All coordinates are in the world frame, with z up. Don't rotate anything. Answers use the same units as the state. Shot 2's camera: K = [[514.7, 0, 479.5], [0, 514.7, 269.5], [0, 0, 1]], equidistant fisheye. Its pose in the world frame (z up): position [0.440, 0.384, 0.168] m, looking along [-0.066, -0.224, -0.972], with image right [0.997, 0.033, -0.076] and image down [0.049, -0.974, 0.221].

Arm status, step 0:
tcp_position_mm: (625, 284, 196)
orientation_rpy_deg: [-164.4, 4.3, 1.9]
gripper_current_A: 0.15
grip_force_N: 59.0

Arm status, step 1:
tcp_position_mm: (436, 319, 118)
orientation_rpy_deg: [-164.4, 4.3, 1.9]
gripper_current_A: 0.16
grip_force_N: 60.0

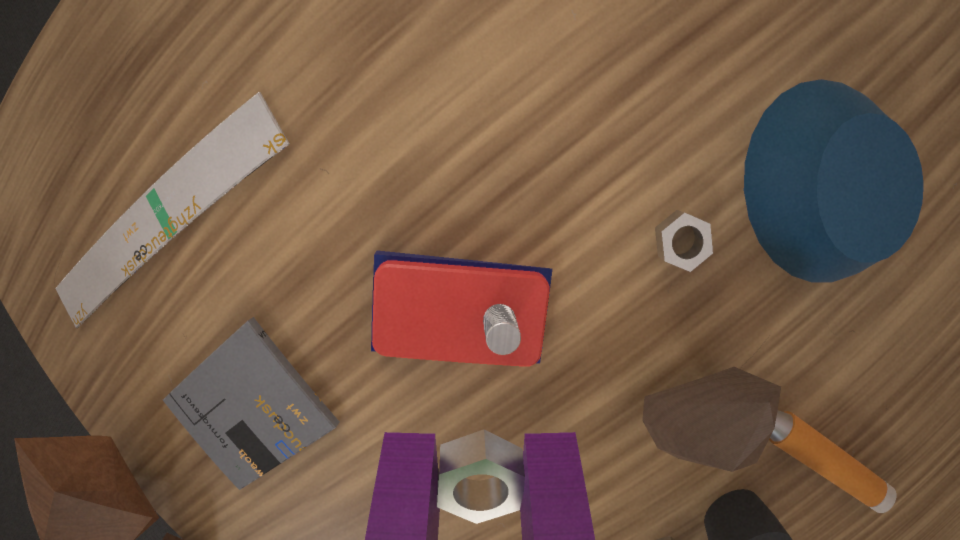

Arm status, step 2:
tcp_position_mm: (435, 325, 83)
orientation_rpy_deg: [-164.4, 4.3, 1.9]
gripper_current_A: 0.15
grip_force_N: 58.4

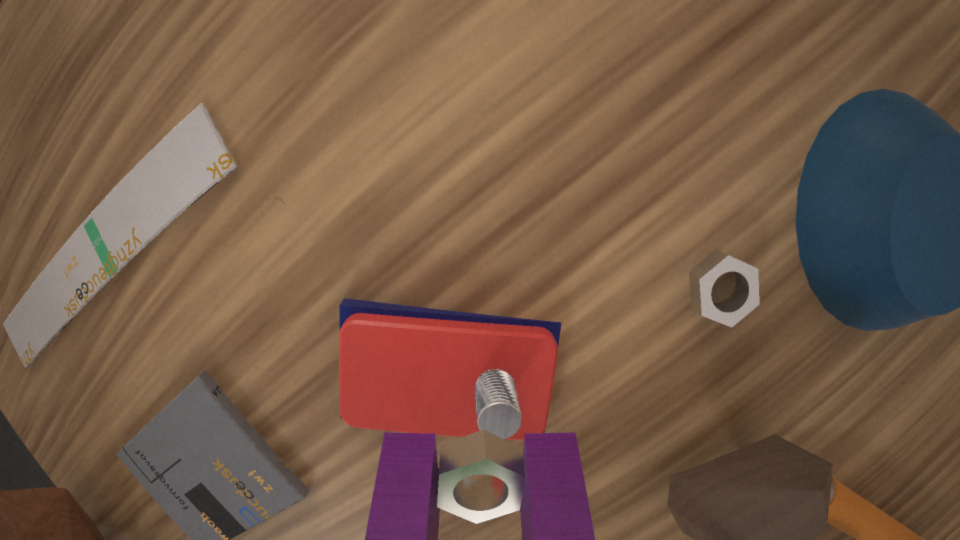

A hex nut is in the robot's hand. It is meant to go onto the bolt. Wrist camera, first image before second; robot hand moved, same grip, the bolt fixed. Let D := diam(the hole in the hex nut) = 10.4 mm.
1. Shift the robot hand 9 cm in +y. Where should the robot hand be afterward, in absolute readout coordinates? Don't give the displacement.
(435, 415, 83)

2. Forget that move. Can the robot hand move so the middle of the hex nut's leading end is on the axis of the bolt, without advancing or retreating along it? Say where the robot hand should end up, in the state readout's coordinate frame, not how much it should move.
(440, 328, 83)
